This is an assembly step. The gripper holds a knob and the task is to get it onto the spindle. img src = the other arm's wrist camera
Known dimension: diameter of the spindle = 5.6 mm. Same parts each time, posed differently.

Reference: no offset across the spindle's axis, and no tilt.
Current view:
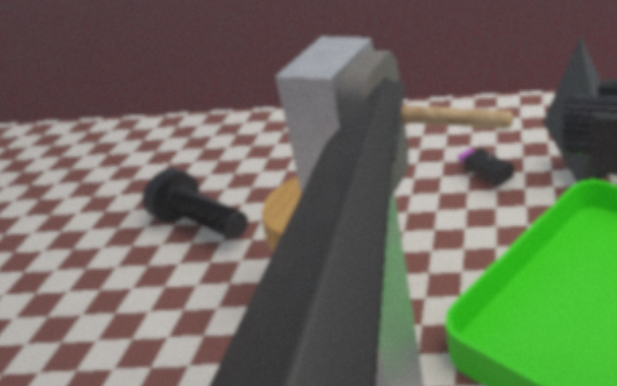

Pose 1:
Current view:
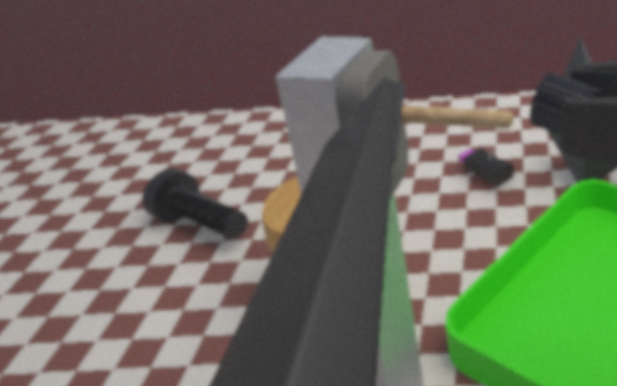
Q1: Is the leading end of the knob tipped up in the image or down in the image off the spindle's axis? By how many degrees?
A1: up, 17°

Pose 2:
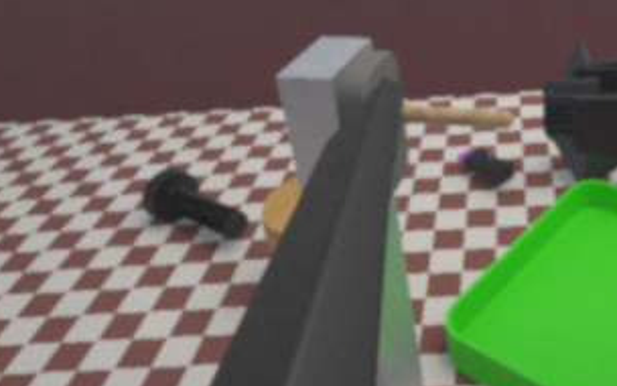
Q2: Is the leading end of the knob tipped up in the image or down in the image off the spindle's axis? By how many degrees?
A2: down, 3°

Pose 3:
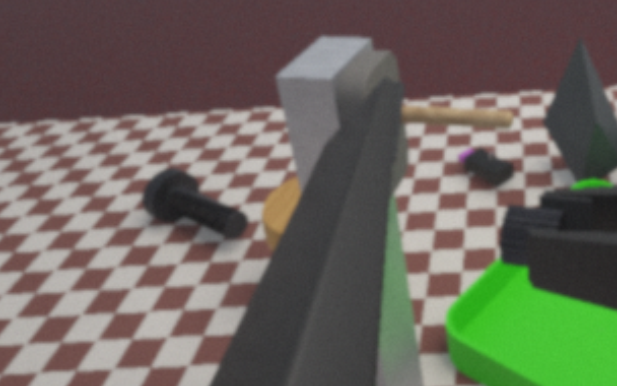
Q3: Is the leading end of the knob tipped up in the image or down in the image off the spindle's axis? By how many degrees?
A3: up, 2°

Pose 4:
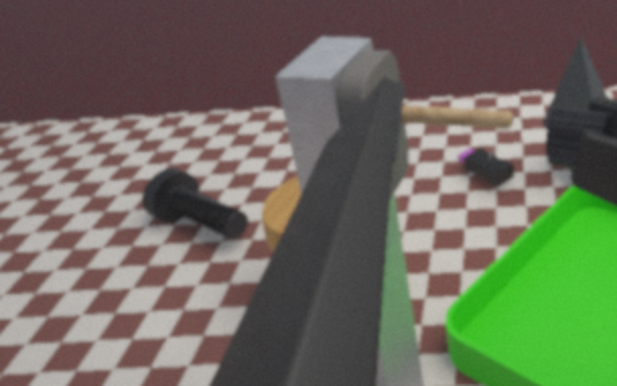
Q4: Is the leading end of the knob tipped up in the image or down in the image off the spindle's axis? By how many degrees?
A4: up, 4°

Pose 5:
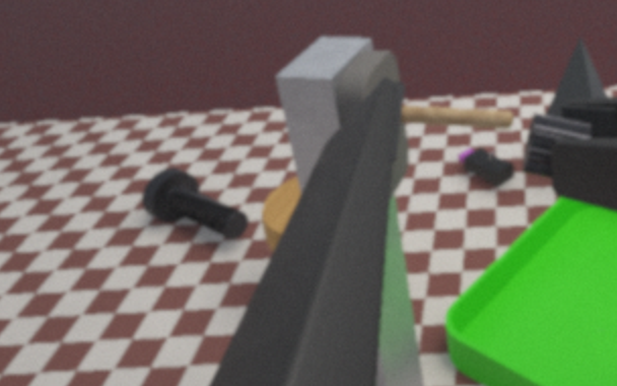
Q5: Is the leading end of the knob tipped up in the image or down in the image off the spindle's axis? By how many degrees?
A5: up, 9°

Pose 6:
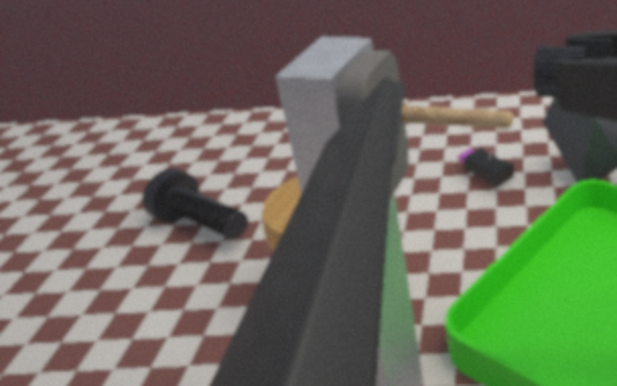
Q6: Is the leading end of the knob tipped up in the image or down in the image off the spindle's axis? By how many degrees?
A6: 0°
